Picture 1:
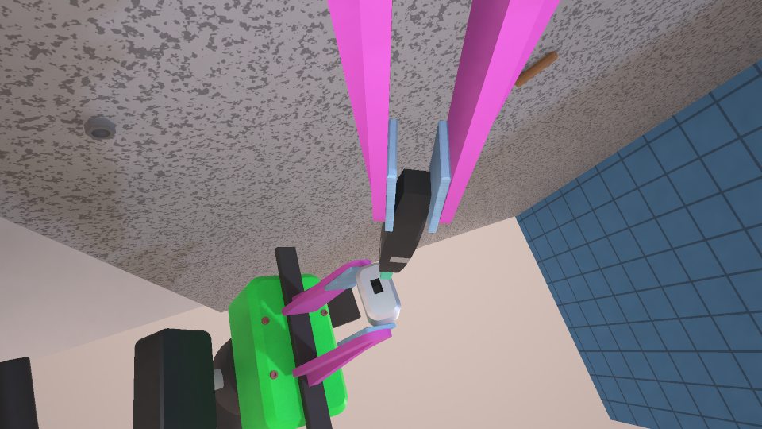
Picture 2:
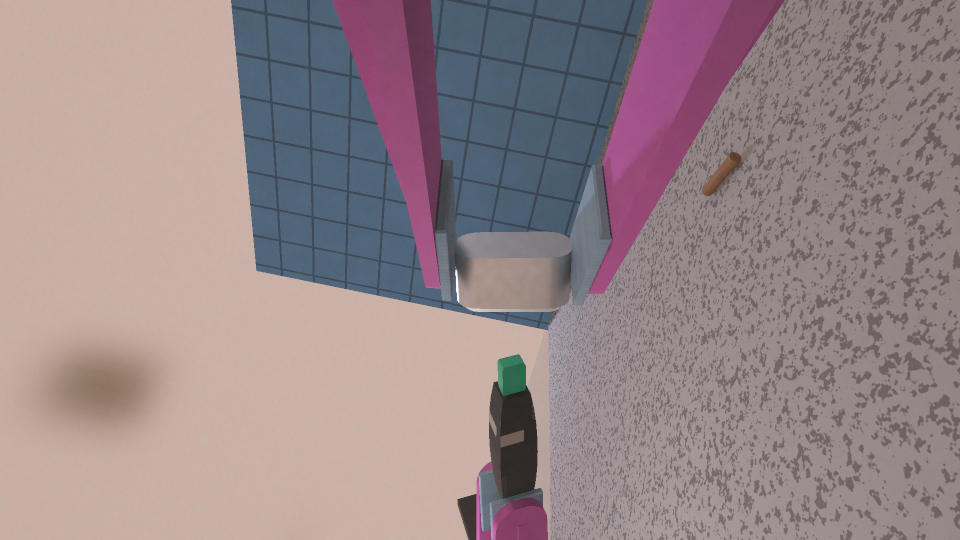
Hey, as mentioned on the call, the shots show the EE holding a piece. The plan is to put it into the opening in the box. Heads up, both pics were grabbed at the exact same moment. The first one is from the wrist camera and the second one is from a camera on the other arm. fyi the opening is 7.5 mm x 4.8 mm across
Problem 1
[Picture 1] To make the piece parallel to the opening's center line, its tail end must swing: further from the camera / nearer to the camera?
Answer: Nearer
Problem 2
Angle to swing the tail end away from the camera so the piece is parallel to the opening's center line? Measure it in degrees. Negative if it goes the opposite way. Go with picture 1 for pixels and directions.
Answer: -3
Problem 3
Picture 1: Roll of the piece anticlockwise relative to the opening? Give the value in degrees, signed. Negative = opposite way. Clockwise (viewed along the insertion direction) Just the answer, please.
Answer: -21
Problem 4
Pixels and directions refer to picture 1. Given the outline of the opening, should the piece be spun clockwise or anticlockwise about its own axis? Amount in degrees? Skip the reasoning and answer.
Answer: Anticlockwise, 21°
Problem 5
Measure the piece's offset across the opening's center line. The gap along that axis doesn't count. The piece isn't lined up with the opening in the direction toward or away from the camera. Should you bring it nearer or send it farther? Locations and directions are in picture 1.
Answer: Farther
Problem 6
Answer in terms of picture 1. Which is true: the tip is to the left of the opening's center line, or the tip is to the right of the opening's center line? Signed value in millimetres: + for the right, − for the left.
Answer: 3.8
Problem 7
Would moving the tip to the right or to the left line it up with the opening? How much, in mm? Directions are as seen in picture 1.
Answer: Left, 3.8 mm
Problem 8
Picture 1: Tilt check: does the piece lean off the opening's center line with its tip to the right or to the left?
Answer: Left
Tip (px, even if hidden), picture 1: [385, 272]
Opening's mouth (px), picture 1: [376, 286]
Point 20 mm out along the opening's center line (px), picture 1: [376, 272]
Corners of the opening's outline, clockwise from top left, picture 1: [369, 280], [379, 277], [383, 291], [374, 294]
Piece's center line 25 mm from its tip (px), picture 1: [394, 247]
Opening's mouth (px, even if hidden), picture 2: [518, 299]
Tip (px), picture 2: [511, 360]
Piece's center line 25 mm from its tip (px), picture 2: [512, 418]
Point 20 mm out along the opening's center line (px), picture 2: [518, 361]
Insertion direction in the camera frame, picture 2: [-0.03, -0.90, -0.43]
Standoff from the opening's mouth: 22.2 mm
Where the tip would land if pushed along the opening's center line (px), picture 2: [510, 293]
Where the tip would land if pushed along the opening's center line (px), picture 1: [384, 288]
